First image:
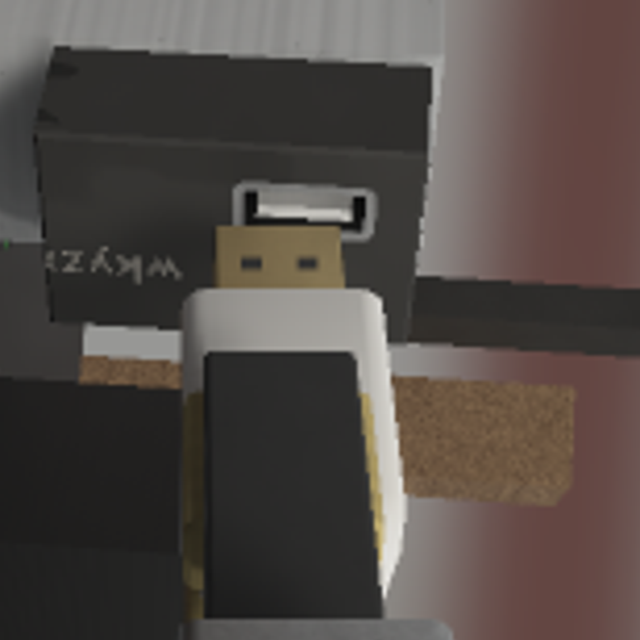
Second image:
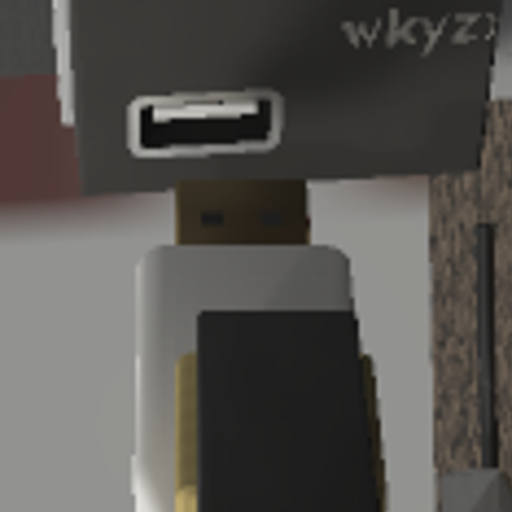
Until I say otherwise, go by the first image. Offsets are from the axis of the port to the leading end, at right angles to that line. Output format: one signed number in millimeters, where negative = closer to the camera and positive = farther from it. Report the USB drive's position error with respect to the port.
-2.7
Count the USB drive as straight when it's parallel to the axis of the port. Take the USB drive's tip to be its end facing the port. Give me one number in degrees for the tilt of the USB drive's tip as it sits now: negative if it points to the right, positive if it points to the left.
+5.5°
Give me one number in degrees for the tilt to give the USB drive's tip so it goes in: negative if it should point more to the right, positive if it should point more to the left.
-5.5°
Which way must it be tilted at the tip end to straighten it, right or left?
right
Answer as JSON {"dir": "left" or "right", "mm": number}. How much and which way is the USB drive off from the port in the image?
{"dir": "left", "mm": 2.4}
